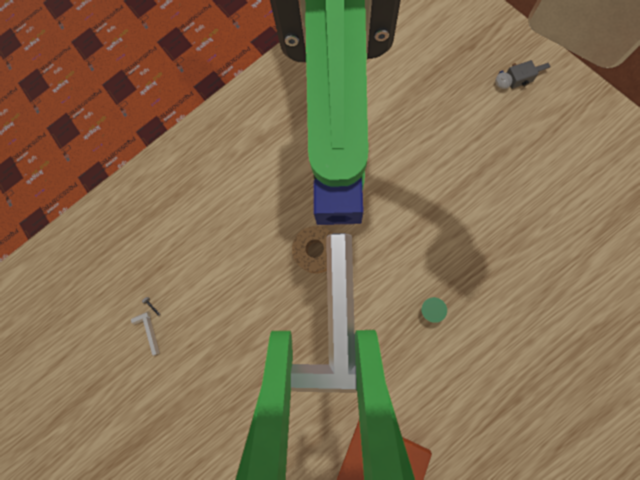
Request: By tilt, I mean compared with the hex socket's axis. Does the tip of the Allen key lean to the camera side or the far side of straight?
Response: It leans to the camera side, by 4°.
